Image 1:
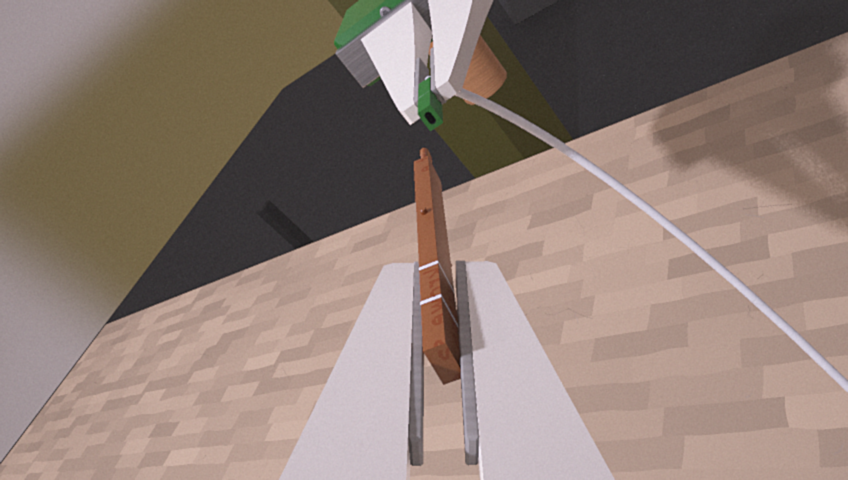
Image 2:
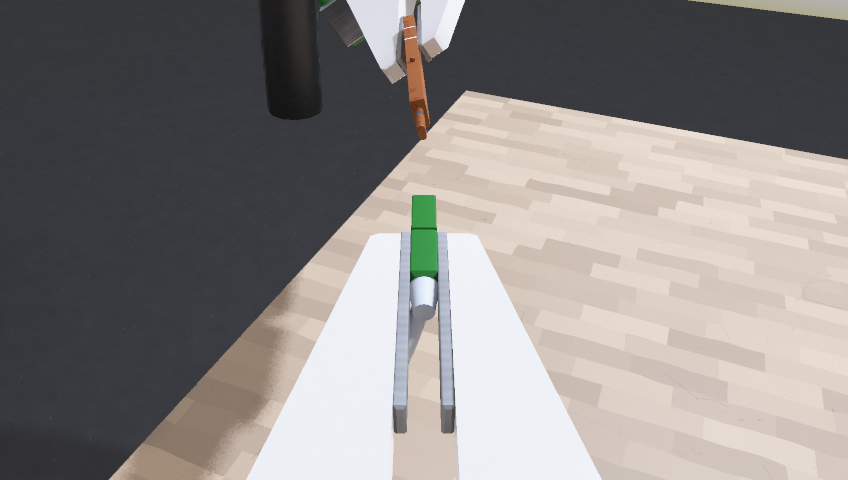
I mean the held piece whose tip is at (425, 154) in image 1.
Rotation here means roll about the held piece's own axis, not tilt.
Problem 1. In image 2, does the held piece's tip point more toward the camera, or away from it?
toward
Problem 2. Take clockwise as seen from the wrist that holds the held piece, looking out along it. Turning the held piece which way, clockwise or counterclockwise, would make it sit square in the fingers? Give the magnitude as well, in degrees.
clockwise, 22°
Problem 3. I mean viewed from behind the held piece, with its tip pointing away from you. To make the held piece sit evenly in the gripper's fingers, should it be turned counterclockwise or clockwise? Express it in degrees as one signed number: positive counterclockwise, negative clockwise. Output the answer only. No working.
-22
